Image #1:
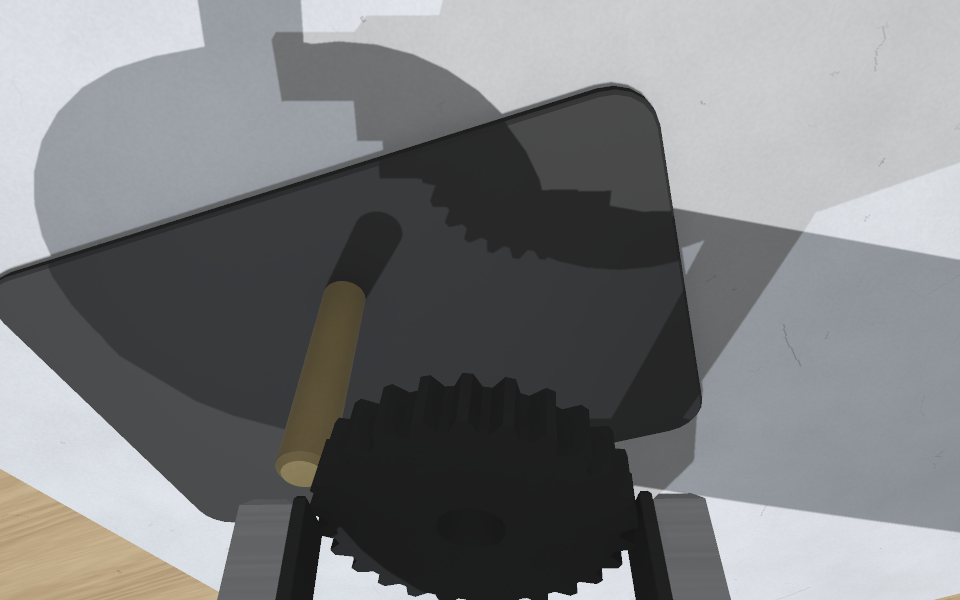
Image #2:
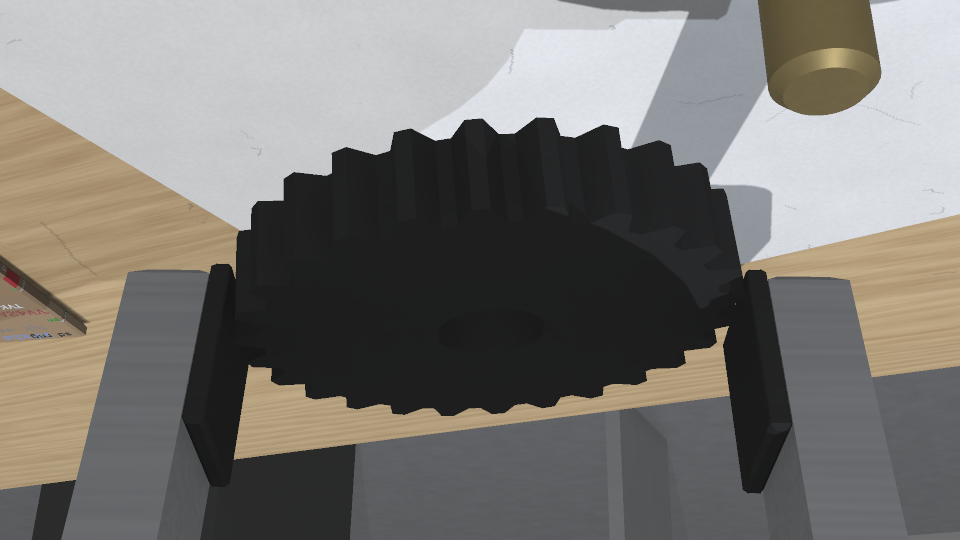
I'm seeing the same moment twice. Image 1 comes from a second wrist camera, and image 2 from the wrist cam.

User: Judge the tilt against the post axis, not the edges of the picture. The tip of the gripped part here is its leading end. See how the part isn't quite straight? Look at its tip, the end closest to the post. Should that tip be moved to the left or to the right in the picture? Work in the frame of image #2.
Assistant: Right

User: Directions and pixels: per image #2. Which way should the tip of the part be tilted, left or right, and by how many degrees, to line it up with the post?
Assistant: Right, 5.1 degrees

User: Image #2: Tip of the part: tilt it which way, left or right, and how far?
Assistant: 5.1° to the right

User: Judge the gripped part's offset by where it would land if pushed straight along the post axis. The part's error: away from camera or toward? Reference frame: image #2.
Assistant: Away from the camera.

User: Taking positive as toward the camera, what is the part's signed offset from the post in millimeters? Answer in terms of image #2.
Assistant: -6.6 mm

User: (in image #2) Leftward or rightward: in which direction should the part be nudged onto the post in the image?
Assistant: Rightward
